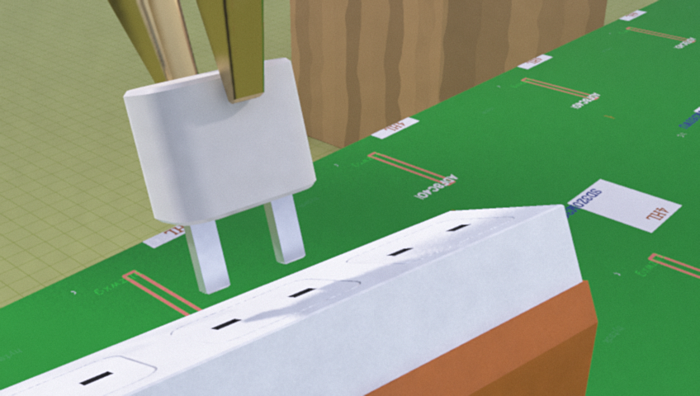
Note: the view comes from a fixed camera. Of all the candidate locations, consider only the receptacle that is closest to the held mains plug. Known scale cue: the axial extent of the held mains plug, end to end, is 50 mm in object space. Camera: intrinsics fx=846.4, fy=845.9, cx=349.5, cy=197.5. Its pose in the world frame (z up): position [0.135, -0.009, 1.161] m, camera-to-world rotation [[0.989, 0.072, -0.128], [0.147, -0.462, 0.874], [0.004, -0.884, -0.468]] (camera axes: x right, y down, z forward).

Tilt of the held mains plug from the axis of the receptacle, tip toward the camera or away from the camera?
away
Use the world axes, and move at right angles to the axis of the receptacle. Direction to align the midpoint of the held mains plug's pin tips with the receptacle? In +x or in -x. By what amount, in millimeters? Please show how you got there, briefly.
Move right ≈ 0.2 mm, along [0.90, 0.38, 0.19]
Move away from the camera ≈ -0.9 mm, along [-0.29, 0.87, -0.40]
x: 0.2 × 0.9 + -0.9 × -0.29 = 0.4 mm
Final answer: +x, 0.4 mm
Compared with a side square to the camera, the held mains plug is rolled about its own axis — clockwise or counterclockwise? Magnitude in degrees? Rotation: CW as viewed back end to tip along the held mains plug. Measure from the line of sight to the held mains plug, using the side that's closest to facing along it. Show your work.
Across its tip, its midline runs from x=203, y=294 to x=301, y=256
Square to the camera, that would run from x=197, y=288 to x=310, y=260
So it's rolled about 26° counterclockwise
Final answer: counterclockwise, 26°
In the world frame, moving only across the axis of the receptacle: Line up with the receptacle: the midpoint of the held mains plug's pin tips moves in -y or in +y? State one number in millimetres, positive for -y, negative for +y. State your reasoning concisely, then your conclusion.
Move right ≈ 0.2 mm, along [0.90, 0.38, 0.19]
Move away from the camera ≈ -0.9 mm, along [-0.29, 0.87, -0.40]
y: 0.2 × 0.38 + -0.9 × 0.87 = -0.7 mm
Final answer: 0.7
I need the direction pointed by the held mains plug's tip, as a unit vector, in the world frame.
[0.24, -0.23, -0.94]
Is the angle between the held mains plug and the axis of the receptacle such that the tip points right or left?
left
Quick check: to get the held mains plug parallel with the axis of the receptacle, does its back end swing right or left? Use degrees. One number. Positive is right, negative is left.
-3
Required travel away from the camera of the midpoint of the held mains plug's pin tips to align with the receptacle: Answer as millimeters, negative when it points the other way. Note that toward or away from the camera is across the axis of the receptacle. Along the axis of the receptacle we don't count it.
-0.9
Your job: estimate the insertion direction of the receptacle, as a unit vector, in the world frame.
[0.32, -0.31, -0.90]
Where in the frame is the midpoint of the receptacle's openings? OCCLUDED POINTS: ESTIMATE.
x=265, y=308
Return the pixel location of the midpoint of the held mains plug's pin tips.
x=254, y=274
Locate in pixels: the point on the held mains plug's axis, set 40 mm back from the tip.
x=217, y=115
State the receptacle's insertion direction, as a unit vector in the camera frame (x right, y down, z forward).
[0.26, 0.96, 0.11]
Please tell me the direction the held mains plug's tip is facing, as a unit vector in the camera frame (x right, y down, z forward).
[0.20, 0.96, 0.21]
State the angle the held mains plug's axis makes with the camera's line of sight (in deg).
74°
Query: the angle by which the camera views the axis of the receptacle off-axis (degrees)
78°
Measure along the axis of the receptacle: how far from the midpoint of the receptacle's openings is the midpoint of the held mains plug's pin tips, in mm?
8.7 mm
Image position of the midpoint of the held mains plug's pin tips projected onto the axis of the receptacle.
x=255, y=274
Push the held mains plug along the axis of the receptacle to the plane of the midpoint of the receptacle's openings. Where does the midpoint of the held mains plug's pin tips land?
x=264, y=307
